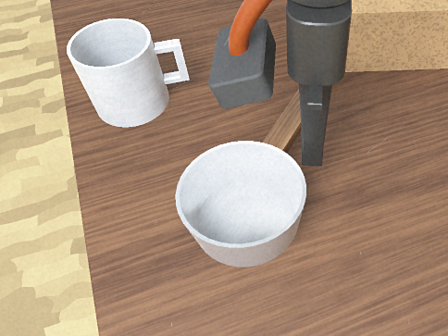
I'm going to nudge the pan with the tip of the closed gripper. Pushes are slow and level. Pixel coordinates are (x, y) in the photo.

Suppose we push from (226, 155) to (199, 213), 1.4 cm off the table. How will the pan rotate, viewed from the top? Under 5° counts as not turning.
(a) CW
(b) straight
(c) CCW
c
